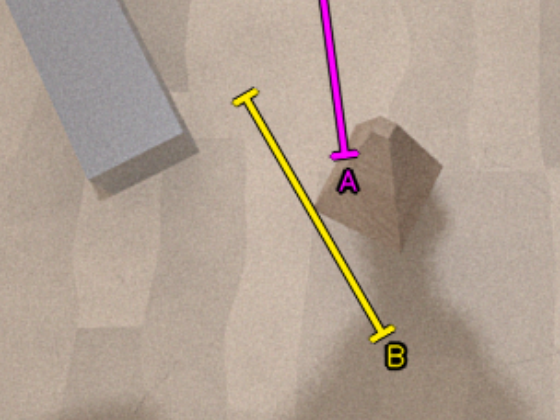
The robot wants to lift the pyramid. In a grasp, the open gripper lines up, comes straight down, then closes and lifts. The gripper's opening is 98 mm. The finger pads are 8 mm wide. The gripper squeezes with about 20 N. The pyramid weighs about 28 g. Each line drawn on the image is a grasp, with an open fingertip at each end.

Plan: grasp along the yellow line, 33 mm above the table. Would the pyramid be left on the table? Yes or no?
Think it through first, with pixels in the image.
Open fingertips: [245, 97] and [382, 333]
Way in: clear.
Between the pads: nothing. They close 8 mm to the side of it.
Answer: Yes
